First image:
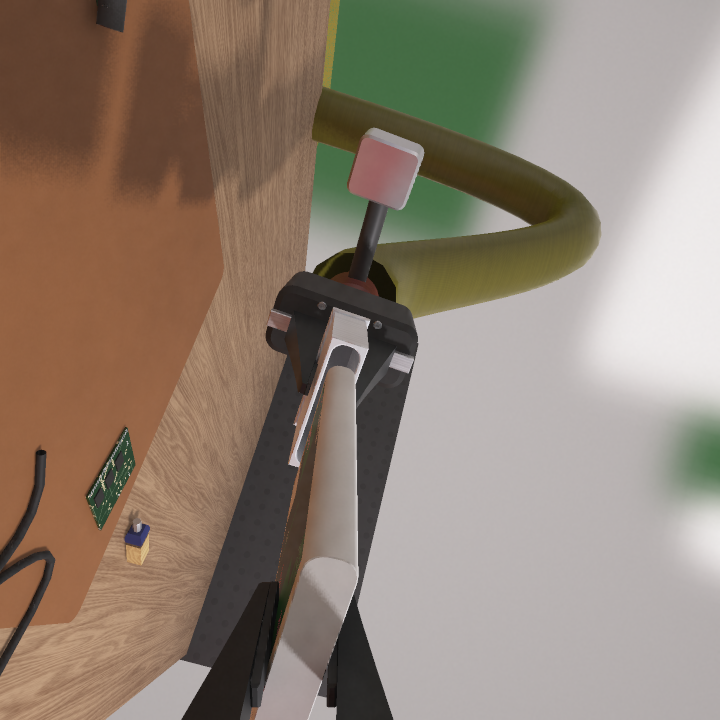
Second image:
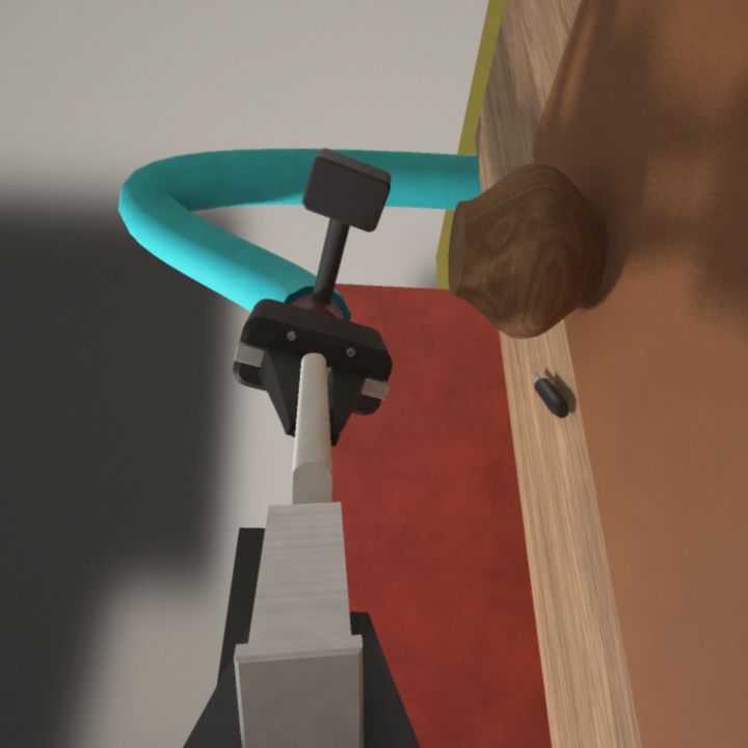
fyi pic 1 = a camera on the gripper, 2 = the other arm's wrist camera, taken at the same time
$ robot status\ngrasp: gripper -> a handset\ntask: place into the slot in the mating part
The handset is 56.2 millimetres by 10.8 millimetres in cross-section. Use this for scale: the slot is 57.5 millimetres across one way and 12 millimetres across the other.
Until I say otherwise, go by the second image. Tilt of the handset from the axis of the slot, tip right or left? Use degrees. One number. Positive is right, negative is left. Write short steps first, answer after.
Tip at (311, 554)
50 mm back along its center line: (312, 471)
If it were straight, that would be at (312, 471)
The difference has a component of 0.0 px right
At about 2.8 px/mm, that's 0.0 / 2.8 = 0.0 mm
Its rear end leans asin(0.0 / 50) = 0° that way
=> 0
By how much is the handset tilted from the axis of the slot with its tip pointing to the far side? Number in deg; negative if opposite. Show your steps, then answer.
Tip at (311, 554)
50 mm back along its center line: (312, 471)
If it were straight, that would be at (312, 471)
The difference has a component of 0.0 px to the near side
At about 2.51 px/mm, that's 0.0 / 2.51 = 0.0 mm
Its rear end leans asin(0.0 / 50) = 0° that way
=> 0
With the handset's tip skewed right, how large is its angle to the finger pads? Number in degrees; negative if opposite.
0
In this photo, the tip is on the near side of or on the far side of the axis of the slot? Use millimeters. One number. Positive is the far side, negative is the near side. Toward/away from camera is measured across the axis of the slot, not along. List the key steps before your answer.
The second image: tip at (311, 554), slot at (309, 616)
The first image: tip at (323, 433), slot at (326, 408)
Let g be the gap along the axis, d the offset away from the second image's camera, and s the offset to the right in the second image
s ≈ 0.2 mm
In the second image it looks 16.0 mm out along the axis: 0.64 g - 0.77 d = 16.0
In the first image it looks 9.7 mm out along the axis: 0.4 g + 0.91 d - 0.16 s = 9.7
Solving: g = 24.8 mm, d = -0.2 mm
=> -0.2
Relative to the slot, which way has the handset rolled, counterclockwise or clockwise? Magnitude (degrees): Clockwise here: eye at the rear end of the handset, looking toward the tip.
3° counterclockwise
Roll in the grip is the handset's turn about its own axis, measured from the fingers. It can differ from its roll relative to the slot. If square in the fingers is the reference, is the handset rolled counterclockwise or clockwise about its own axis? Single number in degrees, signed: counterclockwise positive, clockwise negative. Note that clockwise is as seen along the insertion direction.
-15
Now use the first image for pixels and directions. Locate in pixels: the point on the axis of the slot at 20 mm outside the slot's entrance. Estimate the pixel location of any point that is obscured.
(324, 428)
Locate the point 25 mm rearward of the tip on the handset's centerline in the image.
(320, 466)
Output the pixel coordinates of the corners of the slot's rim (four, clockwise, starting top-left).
(334, 342), (362, 351), (319, 469), (293, 461)
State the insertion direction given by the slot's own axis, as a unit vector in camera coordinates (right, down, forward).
[-0.03, -0.31, 0.95]
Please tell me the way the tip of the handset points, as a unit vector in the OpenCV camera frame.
[-0.03, -0.31, 0.95]
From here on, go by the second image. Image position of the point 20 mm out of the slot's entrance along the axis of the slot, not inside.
(310, 565)
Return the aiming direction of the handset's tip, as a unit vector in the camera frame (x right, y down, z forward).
[0.11, 0.30, -0.95]
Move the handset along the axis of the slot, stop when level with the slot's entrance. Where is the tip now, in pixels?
(310, 616)
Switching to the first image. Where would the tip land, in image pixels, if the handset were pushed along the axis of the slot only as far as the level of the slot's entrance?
(326, 408)
